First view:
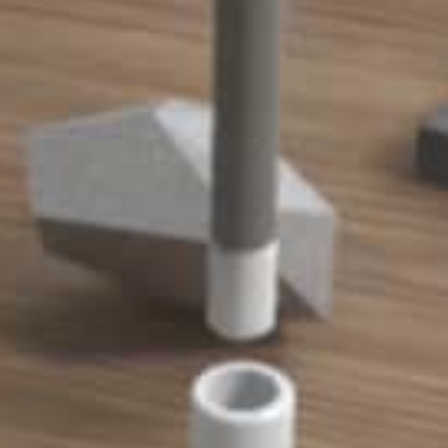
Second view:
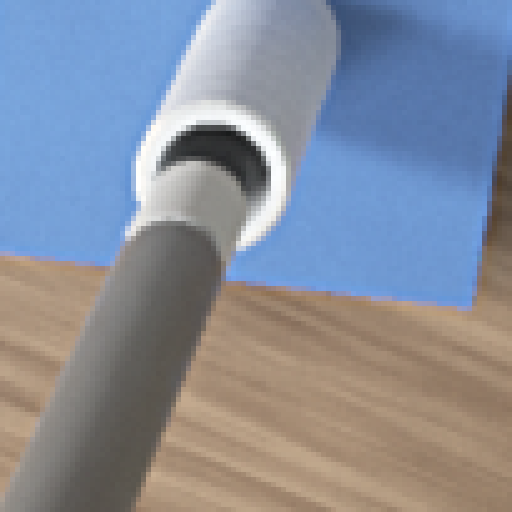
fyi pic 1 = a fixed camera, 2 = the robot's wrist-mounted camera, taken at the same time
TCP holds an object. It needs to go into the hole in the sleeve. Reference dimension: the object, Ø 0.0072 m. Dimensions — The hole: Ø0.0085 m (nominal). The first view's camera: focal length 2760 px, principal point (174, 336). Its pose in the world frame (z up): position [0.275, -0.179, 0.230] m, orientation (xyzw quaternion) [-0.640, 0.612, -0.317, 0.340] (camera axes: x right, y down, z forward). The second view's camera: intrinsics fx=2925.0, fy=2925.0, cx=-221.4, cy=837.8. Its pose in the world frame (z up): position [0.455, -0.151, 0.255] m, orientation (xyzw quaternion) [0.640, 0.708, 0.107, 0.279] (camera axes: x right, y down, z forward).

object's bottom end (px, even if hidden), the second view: (197, 205)
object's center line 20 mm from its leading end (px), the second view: (147, 322)
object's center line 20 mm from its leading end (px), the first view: (244, 167)

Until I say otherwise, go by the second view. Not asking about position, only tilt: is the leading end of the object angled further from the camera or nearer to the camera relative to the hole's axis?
nearer
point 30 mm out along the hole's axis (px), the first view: (242, 160)

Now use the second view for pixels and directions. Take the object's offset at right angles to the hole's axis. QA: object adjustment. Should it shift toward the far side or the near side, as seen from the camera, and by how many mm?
Far side, 1.3 mm

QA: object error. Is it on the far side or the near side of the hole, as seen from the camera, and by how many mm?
Near side, 1.3 mm
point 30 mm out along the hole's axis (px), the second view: (148, 331)
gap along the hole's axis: 9.4 mm
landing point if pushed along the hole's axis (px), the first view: (240, 397)
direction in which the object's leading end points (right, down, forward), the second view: [0.28, -0.54, 0.79]
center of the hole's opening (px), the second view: (212, 179)
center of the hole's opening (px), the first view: (241, 390)
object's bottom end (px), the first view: (240, 327)

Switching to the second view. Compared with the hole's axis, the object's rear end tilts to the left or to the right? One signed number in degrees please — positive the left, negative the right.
0.2
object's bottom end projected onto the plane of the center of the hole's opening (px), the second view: (216, 162)
